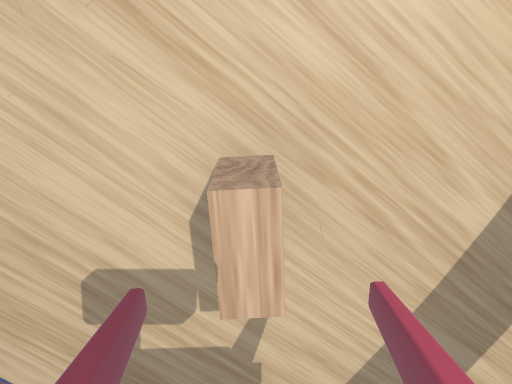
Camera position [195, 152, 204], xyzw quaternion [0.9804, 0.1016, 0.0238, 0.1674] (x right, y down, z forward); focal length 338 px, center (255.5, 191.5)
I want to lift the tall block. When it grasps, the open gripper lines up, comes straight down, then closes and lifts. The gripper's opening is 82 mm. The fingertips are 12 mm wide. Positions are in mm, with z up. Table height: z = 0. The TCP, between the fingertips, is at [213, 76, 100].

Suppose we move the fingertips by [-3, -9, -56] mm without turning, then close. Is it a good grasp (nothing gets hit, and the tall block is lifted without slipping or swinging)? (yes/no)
yes

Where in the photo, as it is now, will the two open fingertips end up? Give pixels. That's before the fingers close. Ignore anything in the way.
[169, 245] and [324, 241]

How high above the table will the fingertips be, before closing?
44 mm
